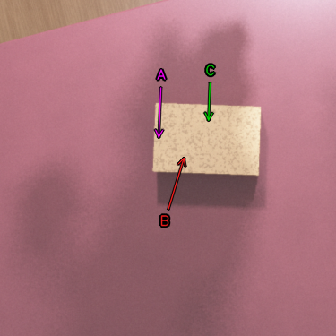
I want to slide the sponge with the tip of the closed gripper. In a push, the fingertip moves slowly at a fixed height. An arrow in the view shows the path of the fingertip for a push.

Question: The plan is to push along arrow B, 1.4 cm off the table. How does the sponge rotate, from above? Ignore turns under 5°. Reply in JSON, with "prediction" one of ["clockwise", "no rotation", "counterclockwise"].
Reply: {"prediction": "clockwise"}
